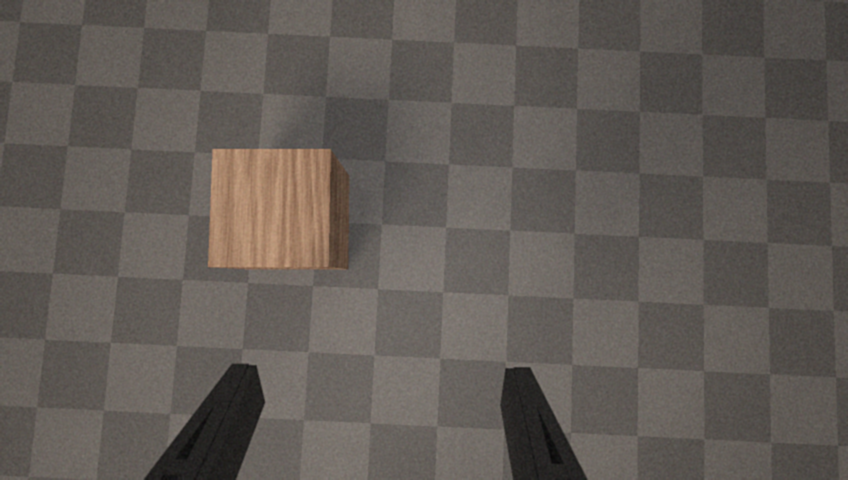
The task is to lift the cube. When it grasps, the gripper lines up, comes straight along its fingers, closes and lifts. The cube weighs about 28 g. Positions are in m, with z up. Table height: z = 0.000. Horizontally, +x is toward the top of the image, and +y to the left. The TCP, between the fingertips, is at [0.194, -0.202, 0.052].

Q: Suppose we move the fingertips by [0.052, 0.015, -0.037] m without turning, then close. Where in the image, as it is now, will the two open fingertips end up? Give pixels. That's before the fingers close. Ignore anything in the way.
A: [260, 205] and [438, 207]

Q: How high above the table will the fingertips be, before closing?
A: 0.015 m

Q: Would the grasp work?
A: No
